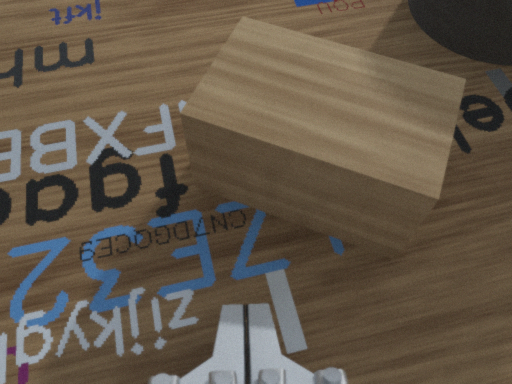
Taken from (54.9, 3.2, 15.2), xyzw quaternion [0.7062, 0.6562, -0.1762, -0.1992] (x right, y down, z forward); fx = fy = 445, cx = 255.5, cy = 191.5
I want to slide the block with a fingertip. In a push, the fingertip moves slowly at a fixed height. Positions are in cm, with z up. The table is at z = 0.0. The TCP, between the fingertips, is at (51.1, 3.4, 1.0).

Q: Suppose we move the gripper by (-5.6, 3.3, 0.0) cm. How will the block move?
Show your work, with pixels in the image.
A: The push goes from (246, 320) to (322, 168).
In the image, it goes mostly up.
The center of mass is at (318, 137). Projected to the push's height, it's at (314, 157).
The push's line passes right of the center of mass.
Pushing up, right of the center of mass, turns it counterclockwise.
Answer: It slides, and turns counterclockwise by about 20° (seen from above).
